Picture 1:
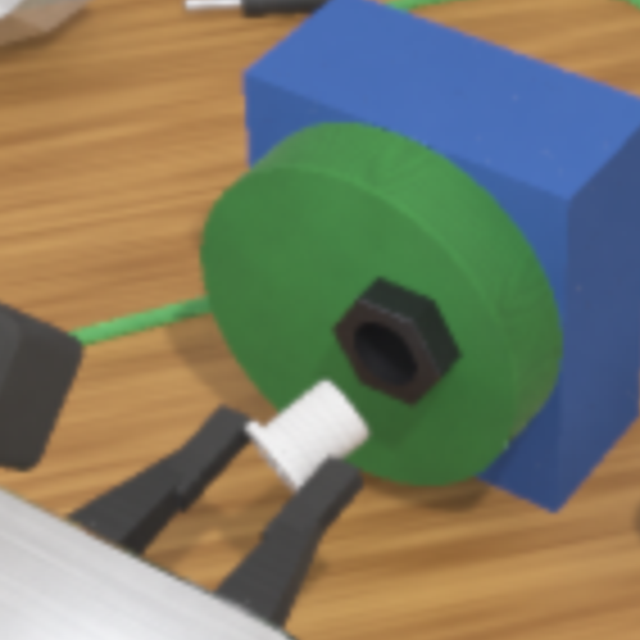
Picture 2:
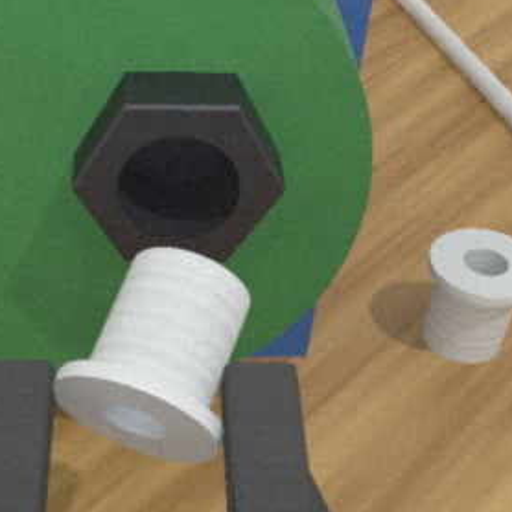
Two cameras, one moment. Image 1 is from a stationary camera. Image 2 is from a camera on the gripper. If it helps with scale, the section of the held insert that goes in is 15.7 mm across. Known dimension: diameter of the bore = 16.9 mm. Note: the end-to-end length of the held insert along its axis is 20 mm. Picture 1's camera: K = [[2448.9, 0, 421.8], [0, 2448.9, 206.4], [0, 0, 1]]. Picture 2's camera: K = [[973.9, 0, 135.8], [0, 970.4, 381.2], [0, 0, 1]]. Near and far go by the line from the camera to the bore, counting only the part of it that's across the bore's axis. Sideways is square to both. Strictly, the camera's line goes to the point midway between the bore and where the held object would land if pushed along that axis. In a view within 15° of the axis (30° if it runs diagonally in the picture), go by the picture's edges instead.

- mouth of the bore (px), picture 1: [385, 353]
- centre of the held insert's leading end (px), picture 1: [346, 408]
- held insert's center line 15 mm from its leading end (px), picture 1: [292, 451]
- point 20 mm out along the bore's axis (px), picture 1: [333, 406]
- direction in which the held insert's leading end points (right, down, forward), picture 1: [0.77, -0.61, 0.20]
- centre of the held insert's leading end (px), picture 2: [190, 285]
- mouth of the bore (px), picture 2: [178, 190]
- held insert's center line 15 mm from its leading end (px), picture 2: [148, 387]
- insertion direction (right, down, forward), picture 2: [0.01, -0.72, 0.70]
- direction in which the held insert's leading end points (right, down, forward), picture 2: [0.36, -0.86, 0.36]
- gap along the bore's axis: 17 mm
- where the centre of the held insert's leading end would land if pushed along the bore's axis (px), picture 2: [187, 205]
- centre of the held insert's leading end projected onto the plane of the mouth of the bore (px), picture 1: [389, 364]
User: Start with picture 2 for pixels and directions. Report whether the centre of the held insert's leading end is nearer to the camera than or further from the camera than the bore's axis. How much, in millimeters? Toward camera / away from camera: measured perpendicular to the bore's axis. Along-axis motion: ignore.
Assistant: further, 3 mm
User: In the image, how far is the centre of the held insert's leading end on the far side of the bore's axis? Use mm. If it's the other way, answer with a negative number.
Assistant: 3
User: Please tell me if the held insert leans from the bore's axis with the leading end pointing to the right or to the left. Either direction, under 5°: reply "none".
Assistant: right
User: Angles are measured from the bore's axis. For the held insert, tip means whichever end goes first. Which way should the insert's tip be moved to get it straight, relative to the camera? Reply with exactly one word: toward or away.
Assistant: away
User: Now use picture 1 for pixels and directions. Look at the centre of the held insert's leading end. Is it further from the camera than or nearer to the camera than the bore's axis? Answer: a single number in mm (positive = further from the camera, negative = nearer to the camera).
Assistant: 1
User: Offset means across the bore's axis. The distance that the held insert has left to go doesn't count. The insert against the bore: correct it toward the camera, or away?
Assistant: toward the camera
